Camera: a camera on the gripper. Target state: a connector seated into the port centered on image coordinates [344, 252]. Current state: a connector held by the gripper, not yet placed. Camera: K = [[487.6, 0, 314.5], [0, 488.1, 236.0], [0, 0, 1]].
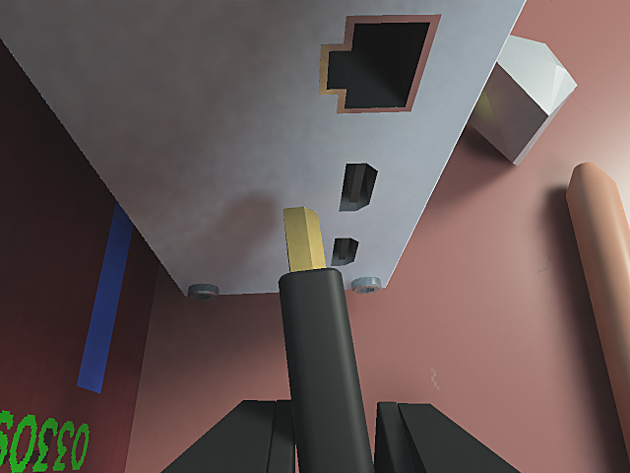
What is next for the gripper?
Tilt the connector's rear end 5° to the left, pivoting on its tip. Move the connector 6.9 mm to the right and 26.7 mm further from the camera. Then push it straight in.
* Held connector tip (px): (300, 228)
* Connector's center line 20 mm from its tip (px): (320, 373)
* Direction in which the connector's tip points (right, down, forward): [-0.13, -0.91, 0.40]
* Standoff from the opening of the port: 6.8 mm
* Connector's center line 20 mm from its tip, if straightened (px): (307, 374)
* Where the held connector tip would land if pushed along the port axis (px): (299, 186)
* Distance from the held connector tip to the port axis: 27.6 mm
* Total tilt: 5°
